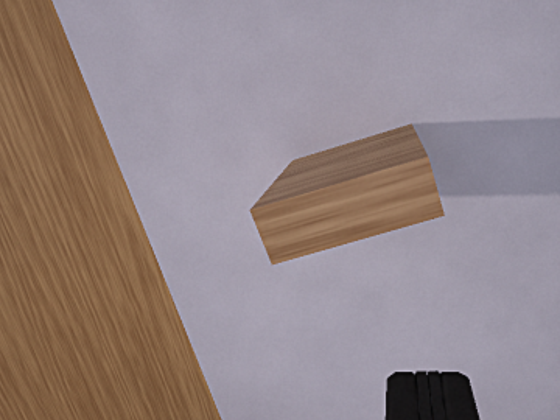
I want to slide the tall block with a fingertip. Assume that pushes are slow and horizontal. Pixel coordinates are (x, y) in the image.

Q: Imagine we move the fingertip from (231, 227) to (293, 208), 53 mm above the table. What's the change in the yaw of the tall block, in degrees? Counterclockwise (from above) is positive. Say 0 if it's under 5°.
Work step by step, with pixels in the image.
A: In the image, it goes mostly right.
The center of mass is at (353, 182). Projected to the push's height, it's at (351, 191).
The push's line passes through the center of mass.
Pushing right, through the center of mass, slides it with almost no turn.
Answer: 0
